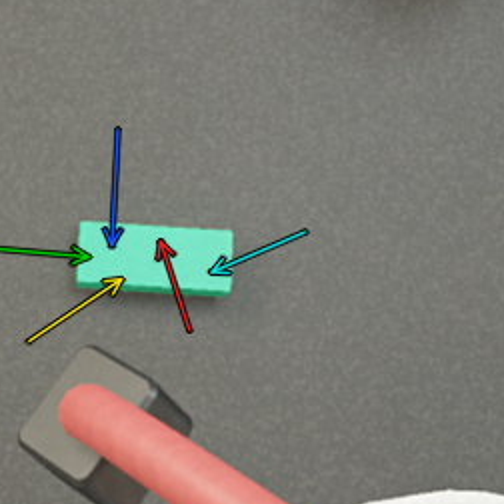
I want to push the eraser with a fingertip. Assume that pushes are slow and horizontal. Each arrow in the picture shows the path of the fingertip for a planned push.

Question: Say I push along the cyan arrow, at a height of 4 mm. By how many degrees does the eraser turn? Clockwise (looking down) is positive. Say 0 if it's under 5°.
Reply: 12
